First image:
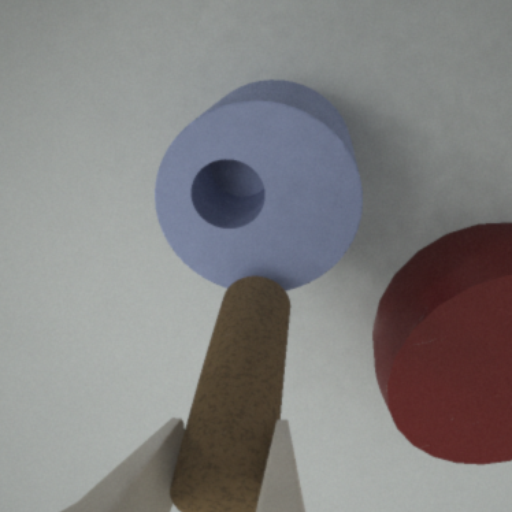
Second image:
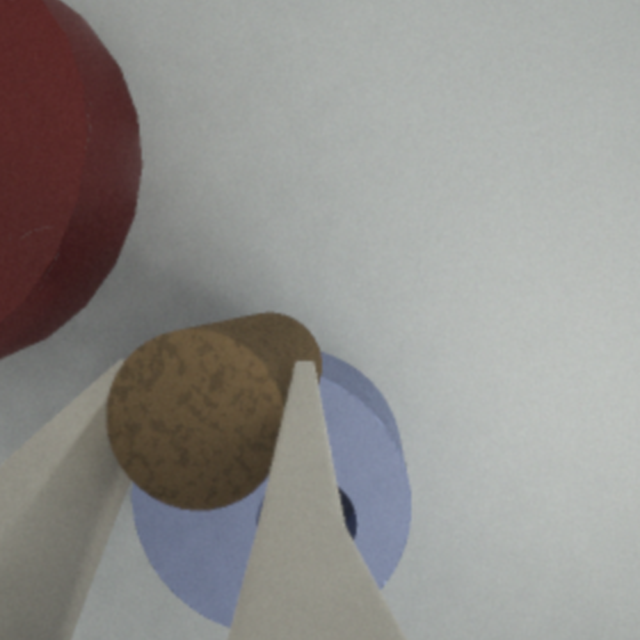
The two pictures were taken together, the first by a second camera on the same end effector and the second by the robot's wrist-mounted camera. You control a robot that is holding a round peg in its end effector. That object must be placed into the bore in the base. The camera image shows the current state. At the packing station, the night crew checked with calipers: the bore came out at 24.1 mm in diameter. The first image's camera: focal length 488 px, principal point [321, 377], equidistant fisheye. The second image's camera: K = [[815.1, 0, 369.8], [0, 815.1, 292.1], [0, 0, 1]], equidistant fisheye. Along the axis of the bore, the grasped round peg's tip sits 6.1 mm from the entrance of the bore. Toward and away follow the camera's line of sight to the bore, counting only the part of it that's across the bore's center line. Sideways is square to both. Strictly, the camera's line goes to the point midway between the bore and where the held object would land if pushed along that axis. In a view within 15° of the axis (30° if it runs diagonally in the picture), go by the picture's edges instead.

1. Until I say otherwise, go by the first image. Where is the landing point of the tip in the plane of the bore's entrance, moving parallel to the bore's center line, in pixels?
[258, 296]

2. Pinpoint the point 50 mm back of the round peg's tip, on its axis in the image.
[237, 407]

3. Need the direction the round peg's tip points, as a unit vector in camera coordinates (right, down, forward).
[0.00, -0.66, 0.76]

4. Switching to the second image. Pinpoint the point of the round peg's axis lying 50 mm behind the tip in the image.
[232, 392]

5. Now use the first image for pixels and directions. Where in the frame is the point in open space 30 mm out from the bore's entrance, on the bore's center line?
[208, 232]

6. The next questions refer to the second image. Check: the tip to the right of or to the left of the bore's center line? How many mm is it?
left, 7.4 mm

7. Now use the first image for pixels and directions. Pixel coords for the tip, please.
[256, 305]

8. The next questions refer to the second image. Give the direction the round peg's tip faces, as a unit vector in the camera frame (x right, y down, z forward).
[0.00, 0.00, 1.00]

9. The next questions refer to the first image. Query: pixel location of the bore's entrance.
[227, 194]

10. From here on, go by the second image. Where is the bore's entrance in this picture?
[306, 523]

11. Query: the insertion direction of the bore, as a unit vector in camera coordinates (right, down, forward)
[0.00, 0.00, 1.00]

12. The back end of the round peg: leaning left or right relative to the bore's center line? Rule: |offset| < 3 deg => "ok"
ok

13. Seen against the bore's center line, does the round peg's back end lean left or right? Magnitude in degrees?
0 deg

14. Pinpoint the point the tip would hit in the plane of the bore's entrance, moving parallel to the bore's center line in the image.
[273, 362]

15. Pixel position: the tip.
[269, 364]

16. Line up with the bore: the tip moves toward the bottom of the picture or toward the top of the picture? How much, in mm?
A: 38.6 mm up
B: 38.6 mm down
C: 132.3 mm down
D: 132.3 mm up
B

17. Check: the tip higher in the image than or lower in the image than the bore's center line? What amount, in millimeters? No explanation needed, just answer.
higher, 38.6 mm

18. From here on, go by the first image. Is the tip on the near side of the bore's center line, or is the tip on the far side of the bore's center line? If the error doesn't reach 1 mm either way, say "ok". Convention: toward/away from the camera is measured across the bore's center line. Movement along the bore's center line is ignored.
far side

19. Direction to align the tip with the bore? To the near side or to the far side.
near side
